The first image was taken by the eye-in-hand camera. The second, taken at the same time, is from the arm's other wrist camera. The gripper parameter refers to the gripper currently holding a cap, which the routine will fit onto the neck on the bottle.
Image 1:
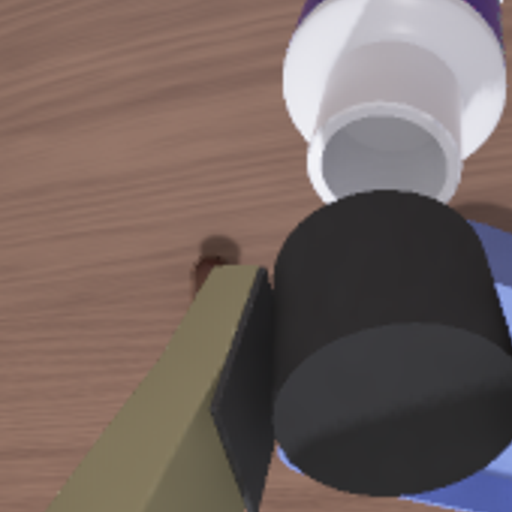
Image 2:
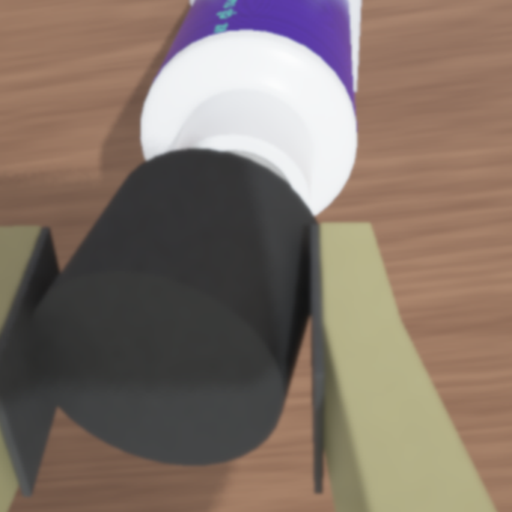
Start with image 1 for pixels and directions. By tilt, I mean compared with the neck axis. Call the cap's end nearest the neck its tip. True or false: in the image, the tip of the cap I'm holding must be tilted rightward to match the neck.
True
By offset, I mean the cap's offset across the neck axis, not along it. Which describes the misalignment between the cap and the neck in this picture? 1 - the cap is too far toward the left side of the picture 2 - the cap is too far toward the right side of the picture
2
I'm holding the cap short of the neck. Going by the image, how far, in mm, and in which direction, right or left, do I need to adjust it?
1.2 mm, left
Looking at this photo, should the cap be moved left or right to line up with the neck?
It should be moved left.
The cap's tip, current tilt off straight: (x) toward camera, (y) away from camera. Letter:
y
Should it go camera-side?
Yes.
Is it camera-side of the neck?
No.
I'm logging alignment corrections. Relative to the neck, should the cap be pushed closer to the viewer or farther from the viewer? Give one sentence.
It should be pushed closer to the viewer.
